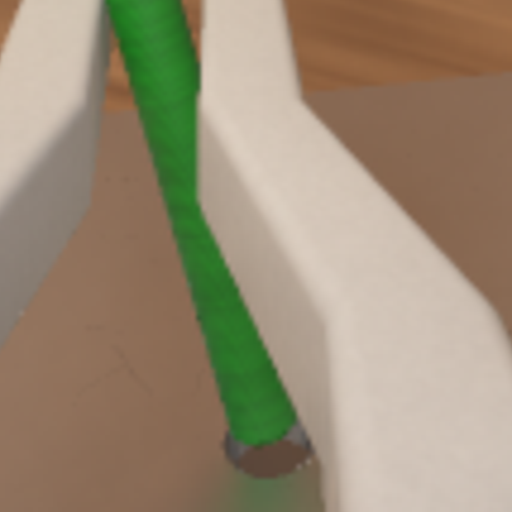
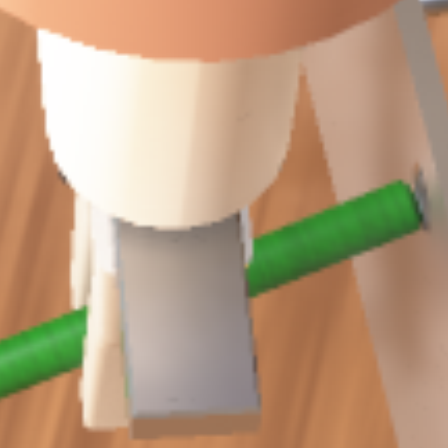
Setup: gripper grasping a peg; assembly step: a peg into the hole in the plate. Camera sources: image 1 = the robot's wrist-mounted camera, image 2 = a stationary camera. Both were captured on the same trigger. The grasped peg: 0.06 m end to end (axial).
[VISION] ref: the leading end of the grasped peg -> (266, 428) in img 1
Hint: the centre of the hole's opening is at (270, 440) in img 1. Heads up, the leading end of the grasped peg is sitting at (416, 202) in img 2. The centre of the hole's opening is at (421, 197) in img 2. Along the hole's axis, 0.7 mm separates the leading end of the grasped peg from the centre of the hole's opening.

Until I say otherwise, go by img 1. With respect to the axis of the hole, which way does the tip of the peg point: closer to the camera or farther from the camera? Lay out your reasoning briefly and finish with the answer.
Tip at (266, 428)
30 mm back along its center line: (182, 134)
If it were straight, that would be at (232, 153)
The difference has a component of 32.9 px farther from the camera
At about 6.35 px/mm, that's 32.9 / 6.35 = 5.2 mm
Its tail end leans asin(5.2 / 30) = 10° that way, so its tip points closer to the camera
Answer: Closer
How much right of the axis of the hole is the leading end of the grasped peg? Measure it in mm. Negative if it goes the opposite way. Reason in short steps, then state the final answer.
Tip at (266, 428), hole at (270, 440)
Gap along the axis ≈ 0.7 mm
Pushed straight in, it lands at (267, 435)
Its miss has a component of 2.1 px left
Scale that way ≈ 10.51 px/mm
Offset = 2.1 / 10.51 = 0.2 mm
Answer: -0.2
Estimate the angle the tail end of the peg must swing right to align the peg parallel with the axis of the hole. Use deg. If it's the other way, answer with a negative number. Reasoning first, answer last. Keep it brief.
Tip at (266, 428)
30 mm back along its center line: (182, 134)
If it were straight, that would be at (232, 153)
The difference has a component of 48.2 px left
At about 10.84 px/mm, that's 48.2 / 10.84 = 4.4 mm
Its tail end leans asin(4.4 / 30) = 8° that way, so its tip points right
Answer: +8
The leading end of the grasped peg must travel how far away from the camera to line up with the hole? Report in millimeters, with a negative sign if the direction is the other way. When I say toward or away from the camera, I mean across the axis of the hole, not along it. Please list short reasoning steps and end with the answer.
Img 1: tip at (266, 428), hole at (270, 440)
Img 2: tip at (416, 202), hole at (421, 197)
Let g be the gap along the axis, d the offset away from img 1's camera, and s the offset to the right in img 1
s ≈ -0.2 mm
In img 1 it looks 1.0 mm out along the axis: 0.73 g + 0.68 d = 1.0
In img 2 it looks 0.8 mm out along the axis: 0.98 g + 0.15 d + 0.09 s = 0.8
Solving: g = 0.7 mm, d = 0.7 mm
Answer: -0.7
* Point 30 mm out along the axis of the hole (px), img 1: (235, 164)
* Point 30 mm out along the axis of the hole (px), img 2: (188, 235)
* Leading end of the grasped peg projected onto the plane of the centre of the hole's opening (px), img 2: (421, 201)
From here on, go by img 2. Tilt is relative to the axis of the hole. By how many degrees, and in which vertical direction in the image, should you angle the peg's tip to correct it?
13° down
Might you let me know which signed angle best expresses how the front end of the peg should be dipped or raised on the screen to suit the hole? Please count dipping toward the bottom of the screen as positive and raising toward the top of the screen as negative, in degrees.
+13°
